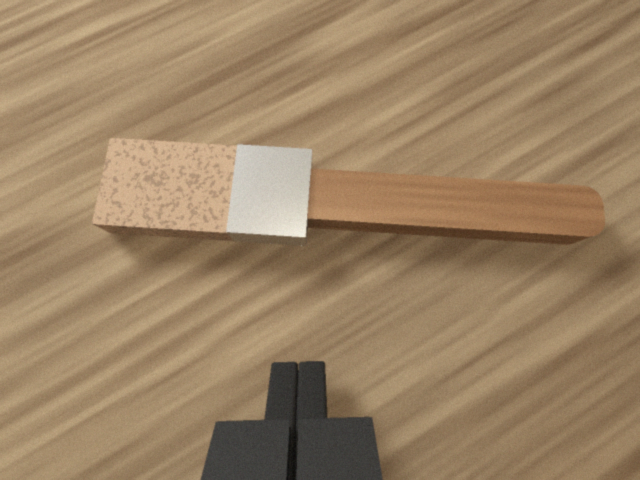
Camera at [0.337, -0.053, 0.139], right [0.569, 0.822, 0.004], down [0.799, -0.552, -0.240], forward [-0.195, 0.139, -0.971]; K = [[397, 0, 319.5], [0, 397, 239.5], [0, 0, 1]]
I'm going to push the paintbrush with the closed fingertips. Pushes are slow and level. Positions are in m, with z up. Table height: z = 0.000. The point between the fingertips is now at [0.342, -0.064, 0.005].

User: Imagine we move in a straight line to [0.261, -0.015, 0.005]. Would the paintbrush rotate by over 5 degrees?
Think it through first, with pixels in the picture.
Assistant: The push goes from [298, 372] to [288, 107].
In the picture, it goes mostly up.
The center of mass is at [320, 199].
The push's line passes left of the center of mass.
Pushing up, left of the center of mass, turns it clockwise.
Answer: Yes

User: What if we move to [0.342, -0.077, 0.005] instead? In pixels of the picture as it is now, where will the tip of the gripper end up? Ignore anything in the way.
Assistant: [265, 396]
